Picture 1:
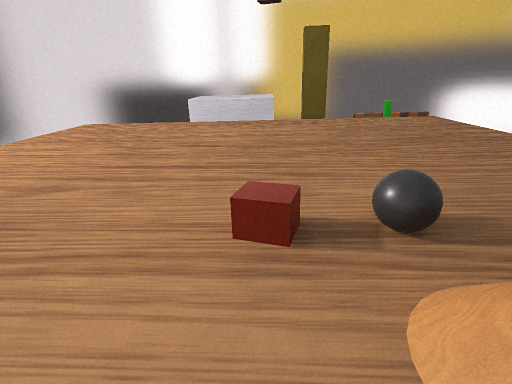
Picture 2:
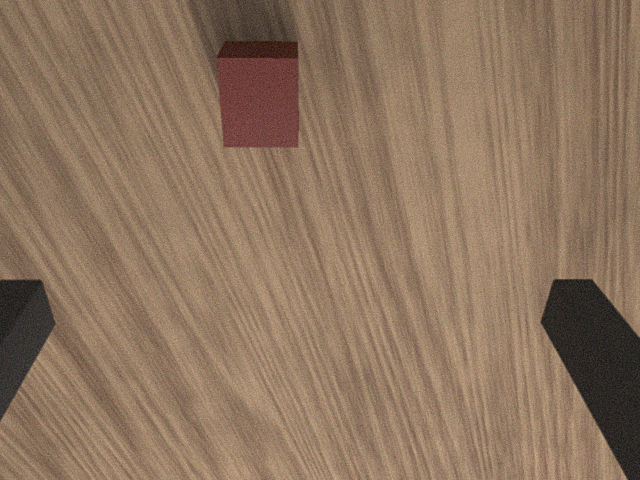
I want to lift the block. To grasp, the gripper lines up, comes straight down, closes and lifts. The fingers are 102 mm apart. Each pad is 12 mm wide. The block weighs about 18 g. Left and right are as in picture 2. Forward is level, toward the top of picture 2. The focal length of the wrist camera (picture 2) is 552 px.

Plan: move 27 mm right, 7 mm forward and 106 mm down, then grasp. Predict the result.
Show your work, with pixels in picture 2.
Open fingertips: (234, 99) and (516, 102)
Their height above the table: 13 mm
Way in: a finger hits the block at (222, 126).
Answer: A finger hits the block on the way in.
